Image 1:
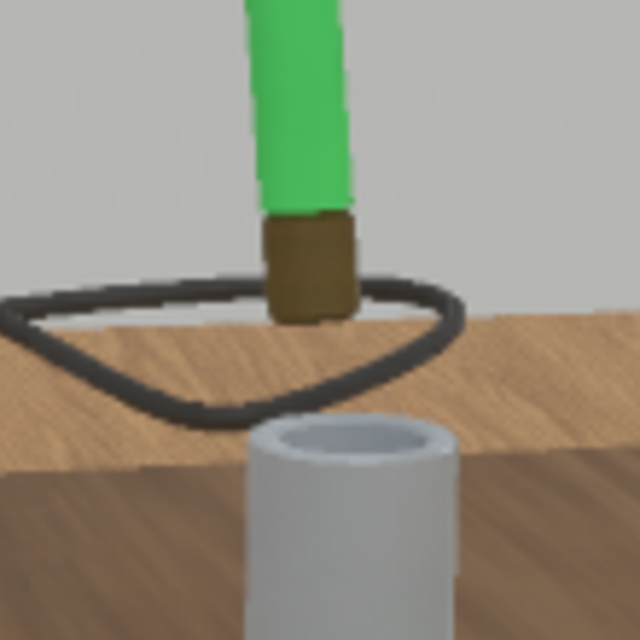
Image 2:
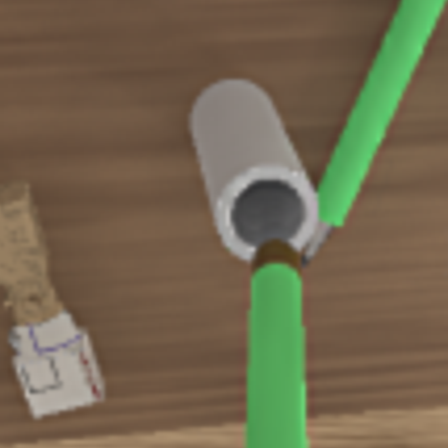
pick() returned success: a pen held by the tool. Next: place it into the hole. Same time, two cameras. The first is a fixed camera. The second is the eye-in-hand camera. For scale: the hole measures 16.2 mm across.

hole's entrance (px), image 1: (353, 435)
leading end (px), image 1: (314, 321)
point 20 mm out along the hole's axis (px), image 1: (357, 252)
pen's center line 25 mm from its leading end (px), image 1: (298, 86)
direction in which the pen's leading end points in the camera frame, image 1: [0.08, 0.99, 0.09]
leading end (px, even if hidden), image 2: (276, 258)
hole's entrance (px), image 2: (267, 215)
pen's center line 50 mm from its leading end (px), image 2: (276, 391)
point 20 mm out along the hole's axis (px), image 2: (281, 252)
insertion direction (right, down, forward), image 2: [-0.14, -0.52, 0.84]
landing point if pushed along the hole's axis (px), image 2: (267, 235)
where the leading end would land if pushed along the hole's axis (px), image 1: (312, 436)
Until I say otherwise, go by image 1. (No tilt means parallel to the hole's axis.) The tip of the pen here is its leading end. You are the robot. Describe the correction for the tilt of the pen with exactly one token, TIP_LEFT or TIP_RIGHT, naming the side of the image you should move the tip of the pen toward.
TIP_LEFT
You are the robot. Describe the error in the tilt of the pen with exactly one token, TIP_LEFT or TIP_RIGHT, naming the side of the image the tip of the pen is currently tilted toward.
TIP_RIGHT
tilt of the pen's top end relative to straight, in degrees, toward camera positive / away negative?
-7.3°
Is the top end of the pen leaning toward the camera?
No
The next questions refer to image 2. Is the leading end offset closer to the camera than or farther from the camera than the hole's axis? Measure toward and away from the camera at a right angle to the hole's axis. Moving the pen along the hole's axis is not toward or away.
farther
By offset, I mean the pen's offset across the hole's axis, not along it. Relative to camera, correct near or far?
Near
